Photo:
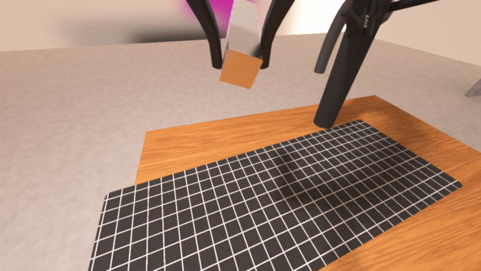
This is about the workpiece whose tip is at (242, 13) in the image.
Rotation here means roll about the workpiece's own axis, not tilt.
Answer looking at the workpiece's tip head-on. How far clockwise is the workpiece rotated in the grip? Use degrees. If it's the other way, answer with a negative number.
-18

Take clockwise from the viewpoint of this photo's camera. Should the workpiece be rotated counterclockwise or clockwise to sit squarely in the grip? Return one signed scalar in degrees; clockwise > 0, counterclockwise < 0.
-18

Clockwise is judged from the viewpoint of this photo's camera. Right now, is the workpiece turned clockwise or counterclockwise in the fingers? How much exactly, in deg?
clockwise, 18 degrees
